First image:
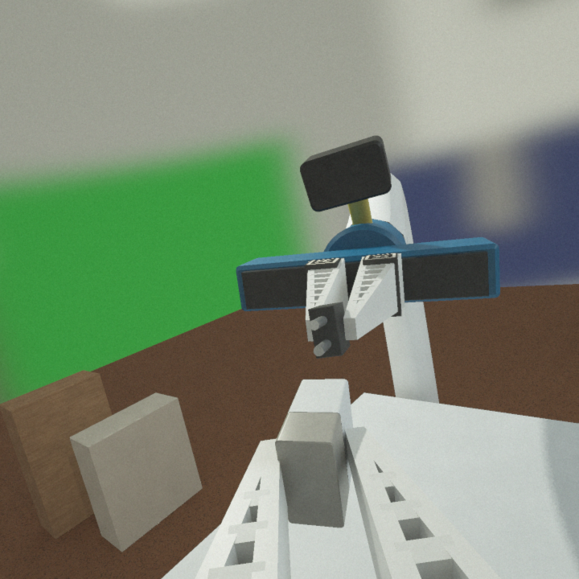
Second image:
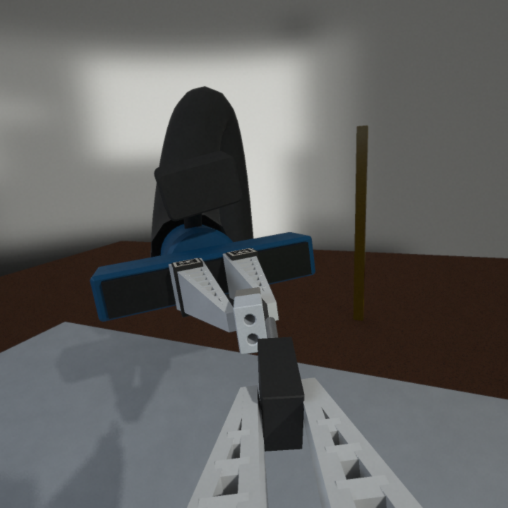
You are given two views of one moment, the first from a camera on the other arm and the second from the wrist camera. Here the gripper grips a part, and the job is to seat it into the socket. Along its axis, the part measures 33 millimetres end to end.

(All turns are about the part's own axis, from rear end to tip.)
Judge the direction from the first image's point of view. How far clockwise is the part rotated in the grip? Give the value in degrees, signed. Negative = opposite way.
-6
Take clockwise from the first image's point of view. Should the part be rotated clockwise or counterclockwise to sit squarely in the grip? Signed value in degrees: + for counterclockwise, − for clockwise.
-6
